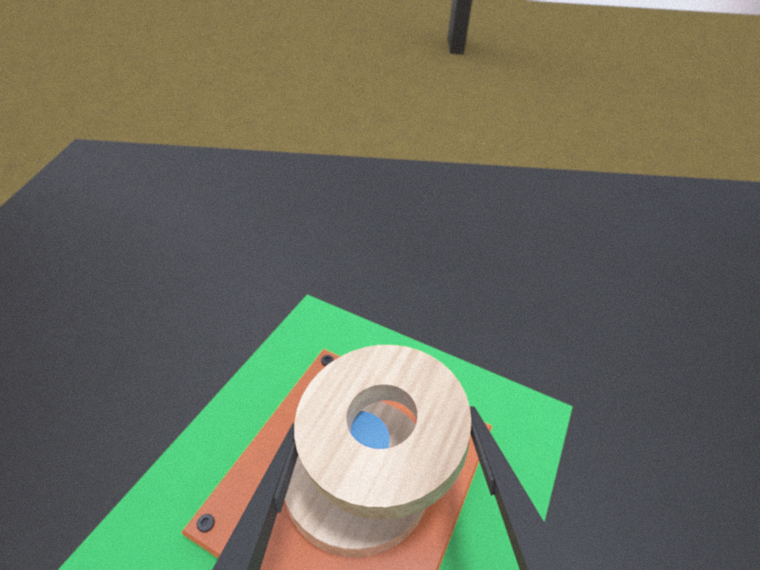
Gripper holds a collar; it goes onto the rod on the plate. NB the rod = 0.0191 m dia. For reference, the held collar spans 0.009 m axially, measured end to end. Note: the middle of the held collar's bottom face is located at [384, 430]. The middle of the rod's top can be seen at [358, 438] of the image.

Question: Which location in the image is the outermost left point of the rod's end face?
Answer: [326, 437]
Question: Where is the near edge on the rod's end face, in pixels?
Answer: [355, 469]
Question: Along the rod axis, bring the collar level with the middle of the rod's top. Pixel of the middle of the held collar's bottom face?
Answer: [383, 437]
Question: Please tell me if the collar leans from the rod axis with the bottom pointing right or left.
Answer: Right
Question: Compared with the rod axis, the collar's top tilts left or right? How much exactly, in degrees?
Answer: Left, 7°
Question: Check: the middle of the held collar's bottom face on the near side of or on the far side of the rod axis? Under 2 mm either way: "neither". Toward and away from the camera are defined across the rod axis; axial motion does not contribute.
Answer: neither
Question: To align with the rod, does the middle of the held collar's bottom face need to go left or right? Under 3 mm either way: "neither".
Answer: Left
